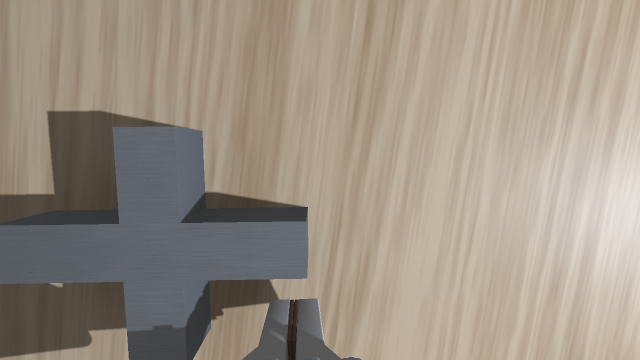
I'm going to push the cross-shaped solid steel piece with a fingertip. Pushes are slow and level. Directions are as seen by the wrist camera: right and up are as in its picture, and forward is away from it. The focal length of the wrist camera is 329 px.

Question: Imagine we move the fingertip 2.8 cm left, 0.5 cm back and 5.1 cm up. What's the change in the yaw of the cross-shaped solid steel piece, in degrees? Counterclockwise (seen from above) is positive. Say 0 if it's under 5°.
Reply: 32

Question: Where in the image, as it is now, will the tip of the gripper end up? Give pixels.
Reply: [230, 198]

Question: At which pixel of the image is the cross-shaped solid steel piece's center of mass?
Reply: [168, 241]

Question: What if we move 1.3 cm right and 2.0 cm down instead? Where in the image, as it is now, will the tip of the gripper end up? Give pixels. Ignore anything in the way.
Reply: [324, 354]

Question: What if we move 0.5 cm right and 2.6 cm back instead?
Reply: [303, 337]

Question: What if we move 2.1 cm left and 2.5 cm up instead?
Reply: [249, 255]

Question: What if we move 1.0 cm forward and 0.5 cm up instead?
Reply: [296, 292]
